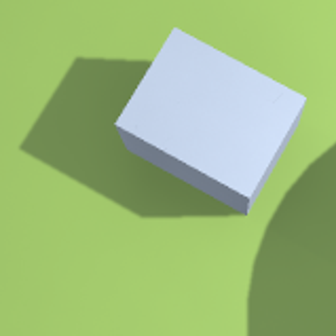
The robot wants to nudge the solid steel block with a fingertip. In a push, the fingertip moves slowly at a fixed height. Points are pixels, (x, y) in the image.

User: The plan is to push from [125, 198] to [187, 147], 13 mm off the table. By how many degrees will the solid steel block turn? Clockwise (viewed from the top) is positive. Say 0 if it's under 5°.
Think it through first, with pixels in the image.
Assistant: In the image, it goes mostly right.
The center of mass is at [212, 125].
The push's line passes through the center of mass.
Pushing right, through the center of mass, slides it with almost no turn.
Answer: 0
